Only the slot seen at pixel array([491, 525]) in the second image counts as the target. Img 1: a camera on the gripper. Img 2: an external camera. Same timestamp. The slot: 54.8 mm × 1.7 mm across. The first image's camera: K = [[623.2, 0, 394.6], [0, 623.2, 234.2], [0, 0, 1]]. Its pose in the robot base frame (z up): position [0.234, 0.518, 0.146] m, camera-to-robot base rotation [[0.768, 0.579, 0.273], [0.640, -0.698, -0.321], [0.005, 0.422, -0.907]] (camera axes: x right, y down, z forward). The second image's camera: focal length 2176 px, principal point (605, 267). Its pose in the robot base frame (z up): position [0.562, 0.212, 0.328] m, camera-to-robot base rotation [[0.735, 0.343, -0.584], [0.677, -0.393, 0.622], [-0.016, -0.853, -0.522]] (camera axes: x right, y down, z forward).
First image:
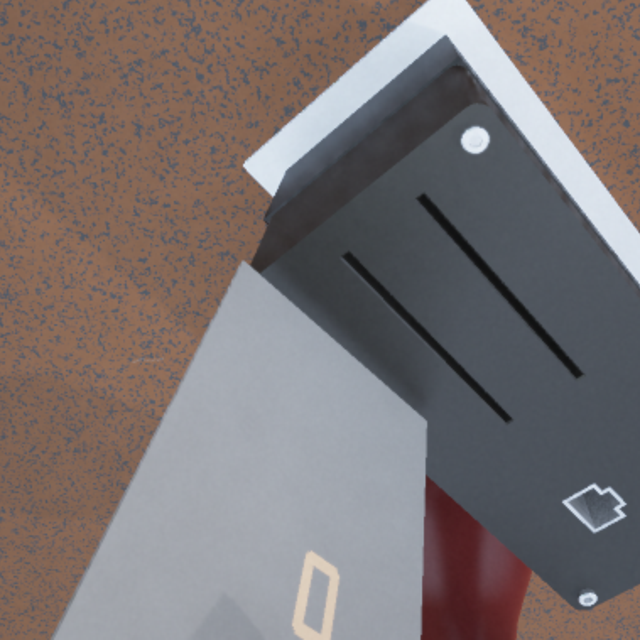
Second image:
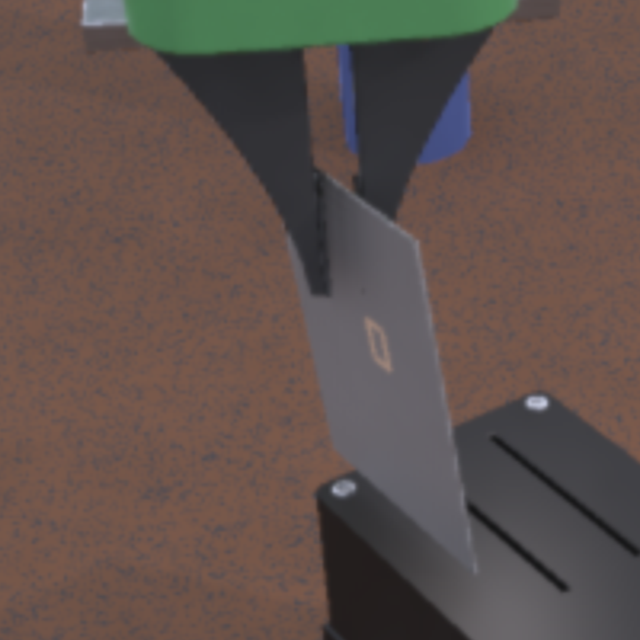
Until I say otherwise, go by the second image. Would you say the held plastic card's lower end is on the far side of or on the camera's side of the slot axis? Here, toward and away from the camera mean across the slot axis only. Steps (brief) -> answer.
The second image: tip at (403, 509), slot at (491, 525)
The first image: tip at (340, 347), slot at (432, 344)
Let g be the gap along the axis, d the offset away from the second image's camera, and s the offset to the right in the second image
s ≈ -18.6 mm
In the second image it looks 4.6 mm out along the axis: 0.79 g + 0.62 d + 0.02 s = 4.6
In the first image it looks -1.2 mm out along the axis: 0.58 g - 0.82 d - 0.04 s = -1.2
Solving: g = 2.9 mm, d = 4.4 mm
=> far side
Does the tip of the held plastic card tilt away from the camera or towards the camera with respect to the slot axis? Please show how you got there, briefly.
If it were straight, the held plastic card would be seen about 53° from end-on
It's seen about 48° from end-on
Its rear end leans 53 - 48 = 5° towards the camera, so its tip points away from the camera
=> away
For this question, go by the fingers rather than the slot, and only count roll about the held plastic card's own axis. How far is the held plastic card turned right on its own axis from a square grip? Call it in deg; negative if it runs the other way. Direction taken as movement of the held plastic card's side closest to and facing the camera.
29
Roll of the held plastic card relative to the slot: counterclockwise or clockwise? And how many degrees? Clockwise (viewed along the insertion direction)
1° counterclockwise
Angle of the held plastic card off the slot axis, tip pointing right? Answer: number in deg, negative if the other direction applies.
5
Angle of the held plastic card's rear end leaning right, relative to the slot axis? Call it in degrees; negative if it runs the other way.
-5
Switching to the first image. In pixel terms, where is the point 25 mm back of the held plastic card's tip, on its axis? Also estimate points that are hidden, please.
(320, 445)
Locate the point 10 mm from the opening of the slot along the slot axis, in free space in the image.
(435, 374)
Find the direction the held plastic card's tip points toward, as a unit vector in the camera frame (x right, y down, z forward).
[0.07, -0.51, 0.86]
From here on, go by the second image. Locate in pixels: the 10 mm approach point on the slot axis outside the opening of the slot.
(489, 487)
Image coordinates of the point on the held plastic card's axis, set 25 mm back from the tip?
(385, 421)
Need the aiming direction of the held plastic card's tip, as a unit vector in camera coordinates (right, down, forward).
[0.09, 0.79, 0.60]
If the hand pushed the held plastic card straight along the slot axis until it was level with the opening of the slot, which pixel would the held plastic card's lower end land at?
(403, 519)
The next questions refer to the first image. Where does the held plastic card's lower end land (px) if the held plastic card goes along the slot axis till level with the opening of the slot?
(341, 339)
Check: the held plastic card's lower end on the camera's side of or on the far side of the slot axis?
camera's side
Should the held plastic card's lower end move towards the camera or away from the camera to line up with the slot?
away
